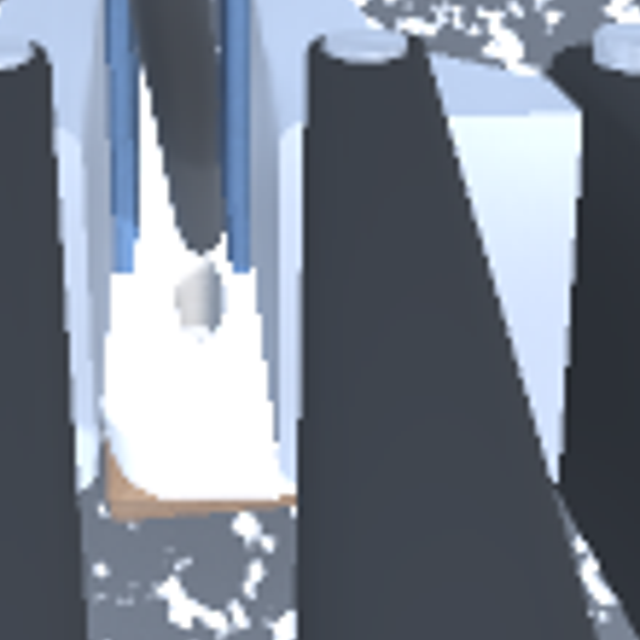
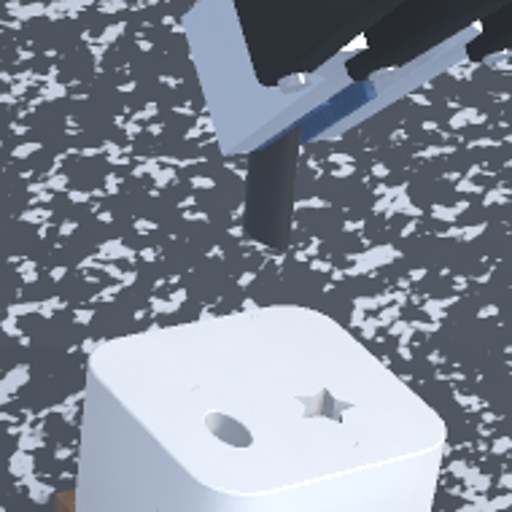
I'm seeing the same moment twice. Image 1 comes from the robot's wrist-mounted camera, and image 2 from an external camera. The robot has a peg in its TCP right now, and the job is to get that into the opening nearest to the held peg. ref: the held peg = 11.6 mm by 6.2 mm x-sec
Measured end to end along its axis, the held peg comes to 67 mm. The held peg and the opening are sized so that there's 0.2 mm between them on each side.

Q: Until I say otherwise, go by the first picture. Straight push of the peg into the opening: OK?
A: Not yet. Swing the peg's tail end 3° right, pivoting on its tip. Shift the peg 3.5 mm away from the camera. Then slide it straight in.
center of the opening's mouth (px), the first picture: (199, 296)
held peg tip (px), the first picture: (200, 203)
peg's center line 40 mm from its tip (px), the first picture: (173, 17)
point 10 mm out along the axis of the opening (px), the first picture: (199, 271)
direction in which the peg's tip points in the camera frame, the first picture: [0.07, 0.45, 0.89]
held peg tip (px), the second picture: (266, 233)
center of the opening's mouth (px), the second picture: (228, 428)
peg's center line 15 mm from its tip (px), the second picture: (272, 154)
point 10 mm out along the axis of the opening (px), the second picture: (234, 381)
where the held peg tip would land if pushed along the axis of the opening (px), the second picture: (237, 439)
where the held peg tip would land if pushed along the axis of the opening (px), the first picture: (199, 322)
